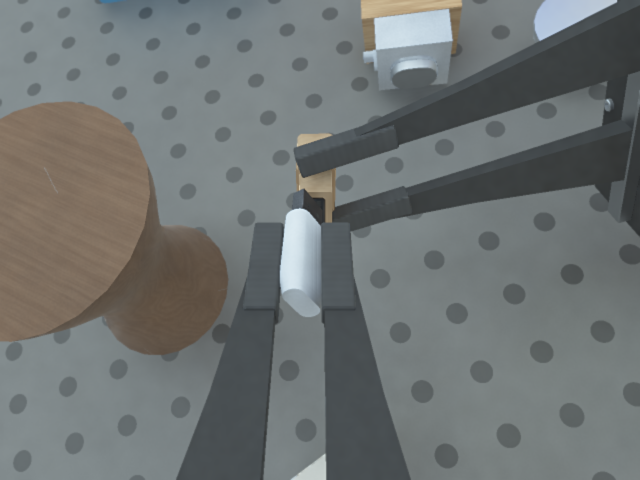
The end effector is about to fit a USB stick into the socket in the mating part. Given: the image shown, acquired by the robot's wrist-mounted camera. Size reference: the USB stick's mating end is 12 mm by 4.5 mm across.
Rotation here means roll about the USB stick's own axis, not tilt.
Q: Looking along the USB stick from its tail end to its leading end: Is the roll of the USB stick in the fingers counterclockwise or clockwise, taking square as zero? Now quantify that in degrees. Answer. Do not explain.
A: 32° counterclockwise
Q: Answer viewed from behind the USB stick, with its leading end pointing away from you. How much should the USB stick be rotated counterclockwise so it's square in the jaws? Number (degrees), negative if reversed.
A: -32
